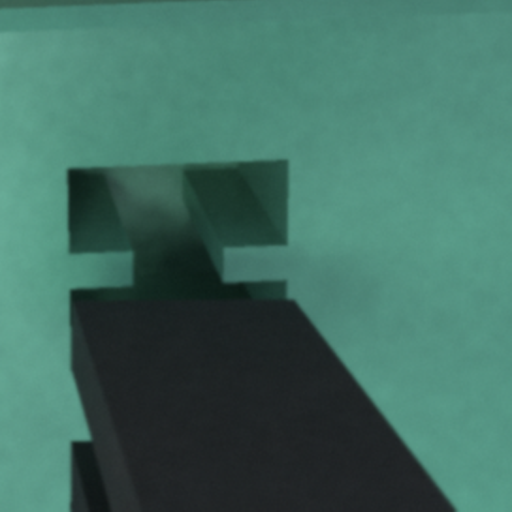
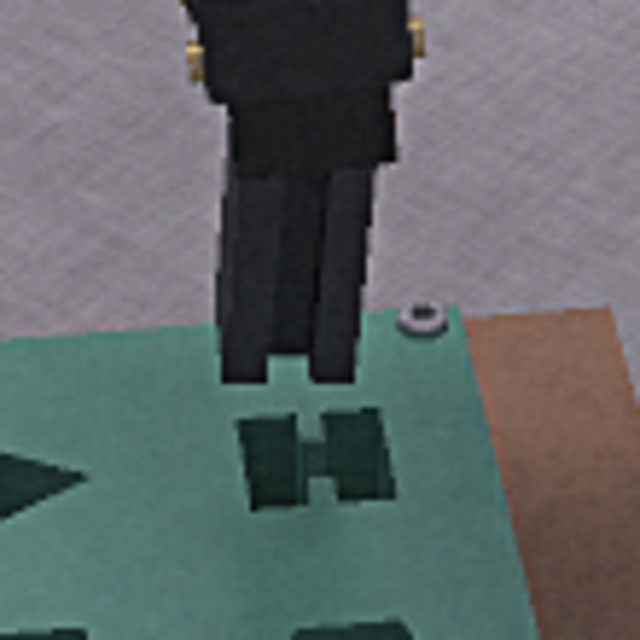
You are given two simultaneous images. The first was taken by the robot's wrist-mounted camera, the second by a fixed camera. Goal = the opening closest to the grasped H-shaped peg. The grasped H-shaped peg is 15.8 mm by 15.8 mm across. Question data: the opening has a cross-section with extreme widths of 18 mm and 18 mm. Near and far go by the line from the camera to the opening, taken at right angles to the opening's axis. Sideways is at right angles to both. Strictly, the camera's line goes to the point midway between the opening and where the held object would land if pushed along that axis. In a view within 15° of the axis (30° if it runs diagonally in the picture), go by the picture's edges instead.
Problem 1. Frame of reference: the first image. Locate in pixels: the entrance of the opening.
(178, 267)
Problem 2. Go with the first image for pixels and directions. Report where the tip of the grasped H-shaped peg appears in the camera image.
(181, 405)
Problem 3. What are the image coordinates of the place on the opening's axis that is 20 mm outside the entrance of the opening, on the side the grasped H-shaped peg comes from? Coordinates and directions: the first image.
(230, 387)
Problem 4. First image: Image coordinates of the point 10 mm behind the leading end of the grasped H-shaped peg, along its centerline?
(211, 471)
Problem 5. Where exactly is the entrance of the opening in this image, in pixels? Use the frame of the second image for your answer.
(316, 458)
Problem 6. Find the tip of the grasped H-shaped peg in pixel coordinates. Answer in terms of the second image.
(283, 343)
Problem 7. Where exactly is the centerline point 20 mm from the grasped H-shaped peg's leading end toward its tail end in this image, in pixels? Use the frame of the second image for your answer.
(295, 209)
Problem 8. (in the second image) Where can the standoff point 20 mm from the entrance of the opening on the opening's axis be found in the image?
(314, 328)
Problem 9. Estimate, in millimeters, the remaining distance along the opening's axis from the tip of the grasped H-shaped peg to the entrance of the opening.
16.0 mm
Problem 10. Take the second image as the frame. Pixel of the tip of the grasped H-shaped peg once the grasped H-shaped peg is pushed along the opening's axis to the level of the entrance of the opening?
(285, 447)
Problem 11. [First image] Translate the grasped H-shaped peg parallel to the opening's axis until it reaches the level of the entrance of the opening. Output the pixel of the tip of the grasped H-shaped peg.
(146, 307)
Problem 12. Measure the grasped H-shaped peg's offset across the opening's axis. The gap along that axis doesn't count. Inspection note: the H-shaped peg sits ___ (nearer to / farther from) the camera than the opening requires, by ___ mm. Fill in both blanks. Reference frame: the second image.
Farther from, 2.3 mm
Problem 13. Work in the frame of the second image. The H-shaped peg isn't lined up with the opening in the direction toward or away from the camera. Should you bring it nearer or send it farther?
Nearer
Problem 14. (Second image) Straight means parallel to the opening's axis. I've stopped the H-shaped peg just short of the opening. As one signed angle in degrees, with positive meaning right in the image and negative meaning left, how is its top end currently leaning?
4.9°
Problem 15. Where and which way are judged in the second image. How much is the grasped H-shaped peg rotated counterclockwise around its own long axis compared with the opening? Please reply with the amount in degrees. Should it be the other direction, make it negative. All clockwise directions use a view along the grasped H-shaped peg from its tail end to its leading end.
-2.2
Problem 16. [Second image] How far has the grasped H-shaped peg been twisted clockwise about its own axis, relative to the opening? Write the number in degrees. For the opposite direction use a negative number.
2.2
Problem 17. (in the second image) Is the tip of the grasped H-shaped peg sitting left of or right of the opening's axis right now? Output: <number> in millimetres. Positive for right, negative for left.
-3.7
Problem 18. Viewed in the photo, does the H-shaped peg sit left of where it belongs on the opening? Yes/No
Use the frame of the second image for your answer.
Yes
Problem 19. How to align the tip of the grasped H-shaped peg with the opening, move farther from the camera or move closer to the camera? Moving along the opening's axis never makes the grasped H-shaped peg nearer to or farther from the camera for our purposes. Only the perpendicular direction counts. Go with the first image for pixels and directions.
Closer
